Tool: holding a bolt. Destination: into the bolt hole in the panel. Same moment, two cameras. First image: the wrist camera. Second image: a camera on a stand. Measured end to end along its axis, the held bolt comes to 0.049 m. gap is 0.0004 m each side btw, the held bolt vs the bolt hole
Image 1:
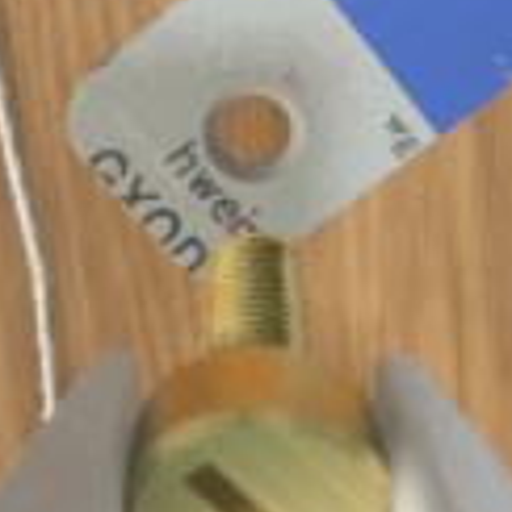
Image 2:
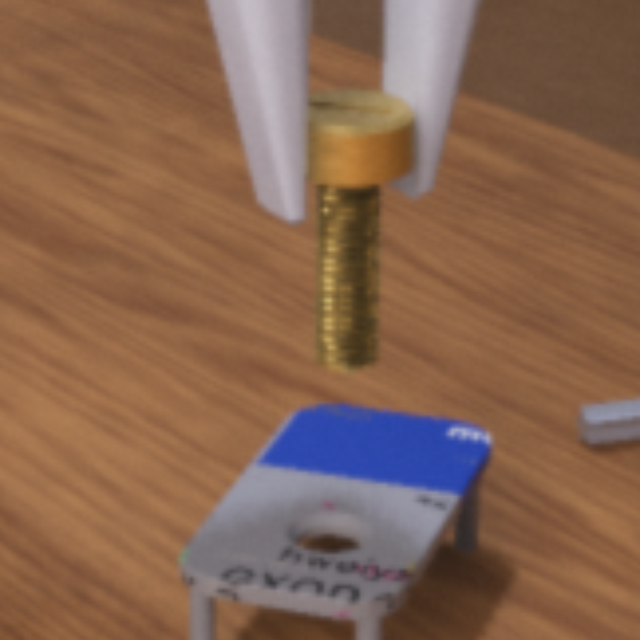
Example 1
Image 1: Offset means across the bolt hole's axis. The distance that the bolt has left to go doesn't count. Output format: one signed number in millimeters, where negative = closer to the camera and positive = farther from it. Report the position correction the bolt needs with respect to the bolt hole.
-5.9
